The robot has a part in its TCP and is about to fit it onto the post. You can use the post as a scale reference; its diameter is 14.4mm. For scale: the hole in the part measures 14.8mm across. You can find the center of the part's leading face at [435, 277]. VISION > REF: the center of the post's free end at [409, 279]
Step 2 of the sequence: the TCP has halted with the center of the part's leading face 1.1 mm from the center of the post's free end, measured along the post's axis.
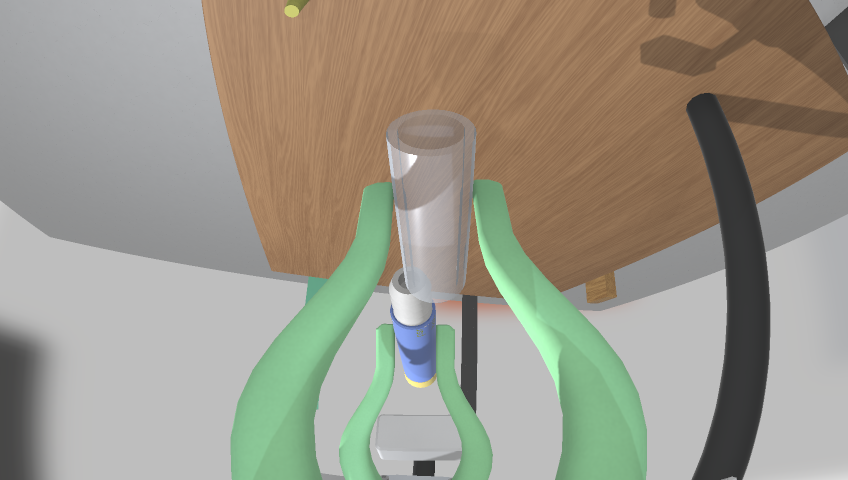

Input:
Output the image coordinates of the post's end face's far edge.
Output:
[408, 266]
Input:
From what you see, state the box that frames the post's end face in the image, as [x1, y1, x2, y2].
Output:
[392, 266, 426, 294]
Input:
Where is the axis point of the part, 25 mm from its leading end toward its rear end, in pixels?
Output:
[433, 224]
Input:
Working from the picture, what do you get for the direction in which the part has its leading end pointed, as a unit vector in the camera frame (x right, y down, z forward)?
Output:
[0.04, 0.66, 0.75]
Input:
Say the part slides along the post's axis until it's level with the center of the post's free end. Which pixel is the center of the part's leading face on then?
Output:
[435, 279]
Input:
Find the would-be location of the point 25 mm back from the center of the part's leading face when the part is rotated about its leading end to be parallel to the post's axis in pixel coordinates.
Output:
[433, 224]
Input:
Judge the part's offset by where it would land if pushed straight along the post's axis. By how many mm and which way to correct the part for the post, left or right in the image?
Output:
9 mm left
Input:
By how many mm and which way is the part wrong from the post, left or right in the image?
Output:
9 mm right
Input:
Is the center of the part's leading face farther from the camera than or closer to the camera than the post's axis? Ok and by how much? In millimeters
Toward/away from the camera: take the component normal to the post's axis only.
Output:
1 mm closer
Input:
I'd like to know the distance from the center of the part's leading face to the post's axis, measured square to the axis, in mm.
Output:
9
